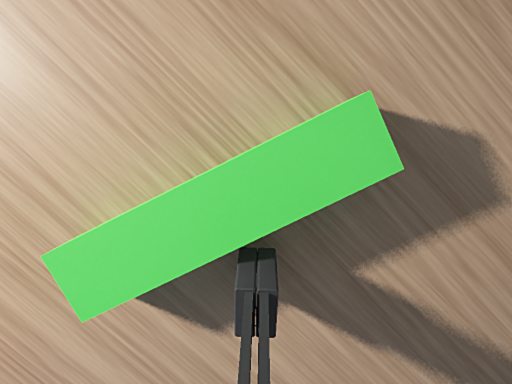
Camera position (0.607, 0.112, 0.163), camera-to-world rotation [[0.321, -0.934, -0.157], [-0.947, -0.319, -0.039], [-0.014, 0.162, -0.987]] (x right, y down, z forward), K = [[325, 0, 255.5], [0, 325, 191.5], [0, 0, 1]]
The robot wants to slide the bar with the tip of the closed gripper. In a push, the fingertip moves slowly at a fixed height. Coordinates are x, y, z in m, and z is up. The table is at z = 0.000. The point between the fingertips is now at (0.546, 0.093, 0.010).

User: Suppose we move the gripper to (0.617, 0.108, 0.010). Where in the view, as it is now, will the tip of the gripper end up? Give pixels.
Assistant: (277, 120)

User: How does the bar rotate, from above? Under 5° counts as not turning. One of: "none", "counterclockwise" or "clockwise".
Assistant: counterclockwise

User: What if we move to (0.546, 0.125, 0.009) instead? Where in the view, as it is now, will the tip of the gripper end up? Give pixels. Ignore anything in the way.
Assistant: (196, 248)

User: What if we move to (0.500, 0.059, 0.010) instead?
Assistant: (290, 369)
